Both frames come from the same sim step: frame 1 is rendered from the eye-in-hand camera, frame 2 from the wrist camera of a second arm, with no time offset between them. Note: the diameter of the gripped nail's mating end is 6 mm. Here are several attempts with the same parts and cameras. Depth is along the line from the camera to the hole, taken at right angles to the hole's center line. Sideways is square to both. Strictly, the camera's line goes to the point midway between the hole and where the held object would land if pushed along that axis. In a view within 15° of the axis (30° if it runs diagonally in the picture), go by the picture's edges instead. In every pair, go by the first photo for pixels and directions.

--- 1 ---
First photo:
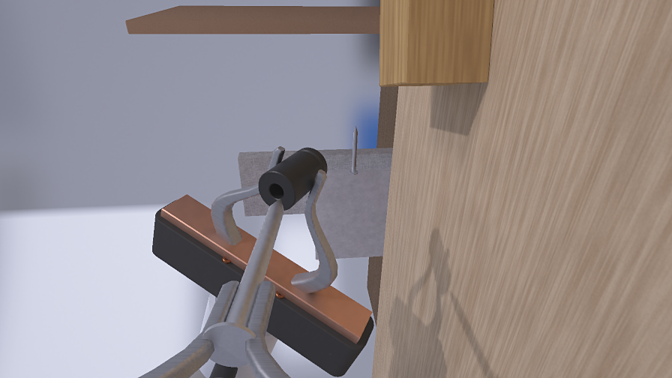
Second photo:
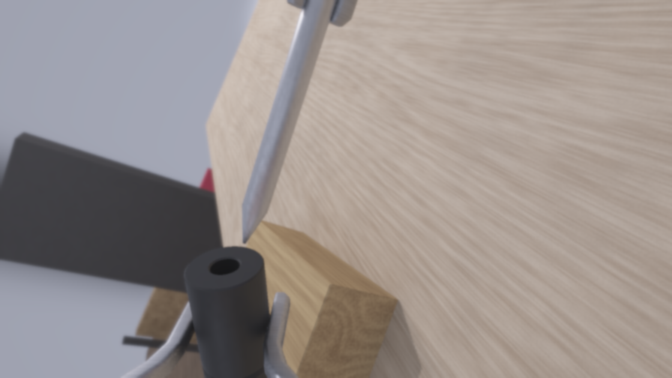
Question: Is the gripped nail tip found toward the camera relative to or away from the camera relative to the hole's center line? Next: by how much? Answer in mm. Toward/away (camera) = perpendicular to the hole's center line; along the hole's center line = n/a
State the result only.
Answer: toward, 3.4 mm
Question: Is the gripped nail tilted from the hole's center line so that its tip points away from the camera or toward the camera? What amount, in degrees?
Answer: away, 17 degrees
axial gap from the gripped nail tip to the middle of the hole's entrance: 5.1 mm

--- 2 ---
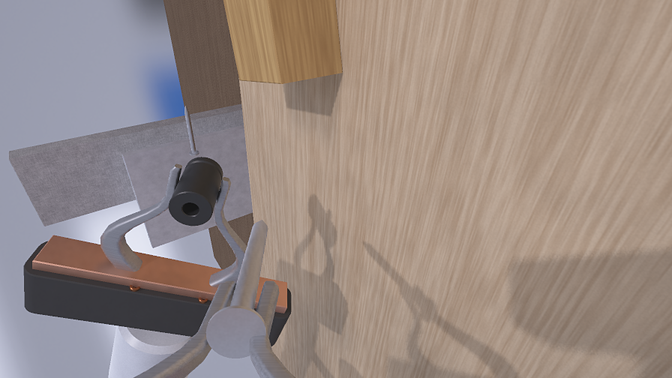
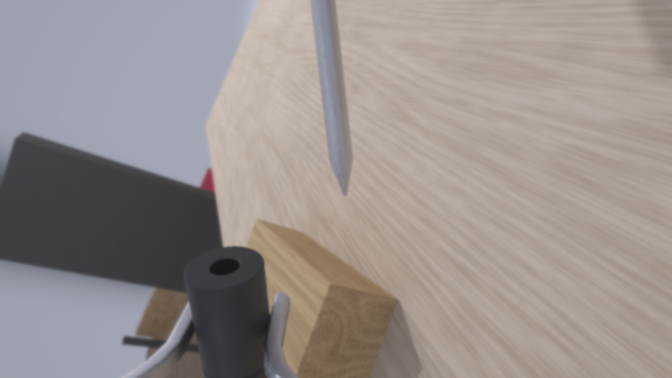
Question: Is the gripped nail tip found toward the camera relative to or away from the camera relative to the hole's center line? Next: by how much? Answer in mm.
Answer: toward, 10.7 mm
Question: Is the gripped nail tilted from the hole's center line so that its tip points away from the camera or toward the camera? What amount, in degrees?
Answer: away, 16 degrees
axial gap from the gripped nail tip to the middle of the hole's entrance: 12.1 mm

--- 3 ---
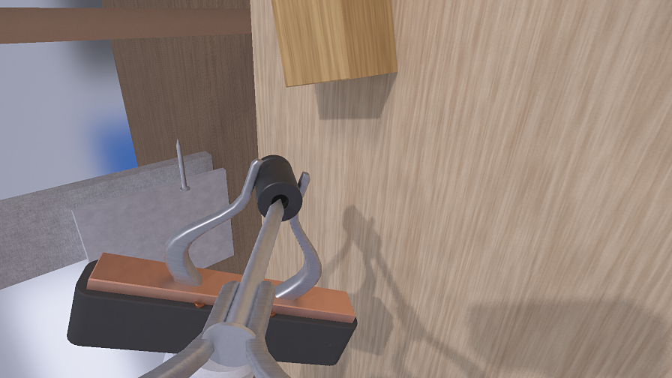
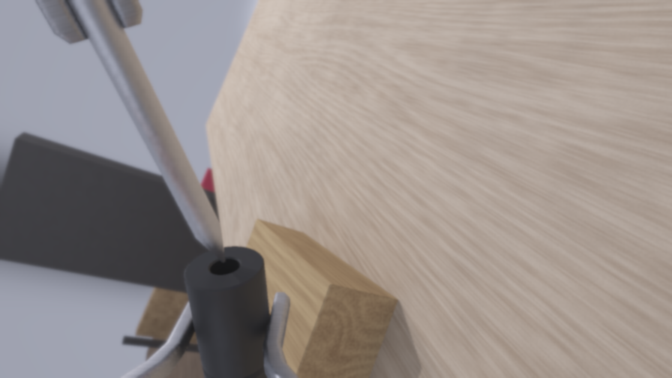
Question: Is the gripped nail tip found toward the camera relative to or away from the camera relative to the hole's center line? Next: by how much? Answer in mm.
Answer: toward, 1.5 mm
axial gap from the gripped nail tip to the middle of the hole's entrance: 0.3 mm

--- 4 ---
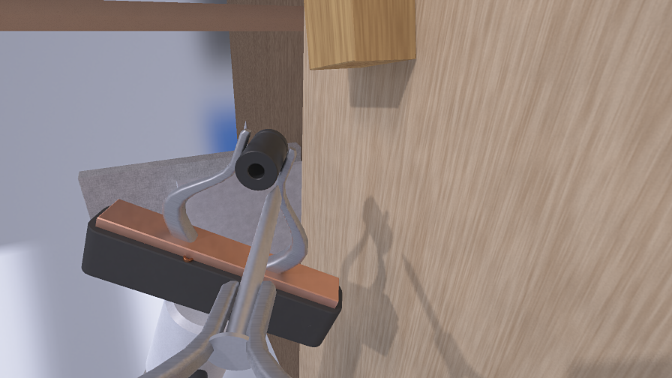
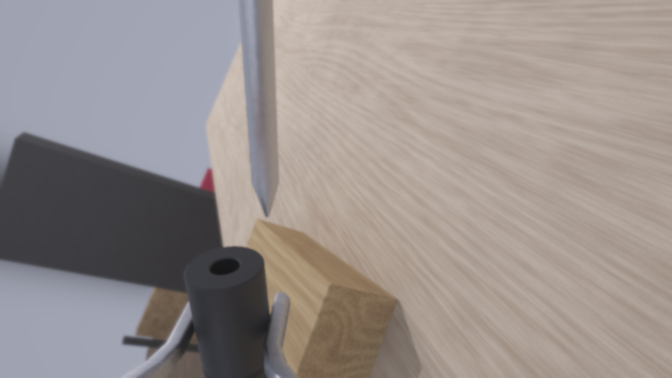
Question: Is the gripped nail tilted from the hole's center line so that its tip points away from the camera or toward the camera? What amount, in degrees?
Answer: toward, 6 degrees
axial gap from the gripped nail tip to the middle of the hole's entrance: 11.2 mm
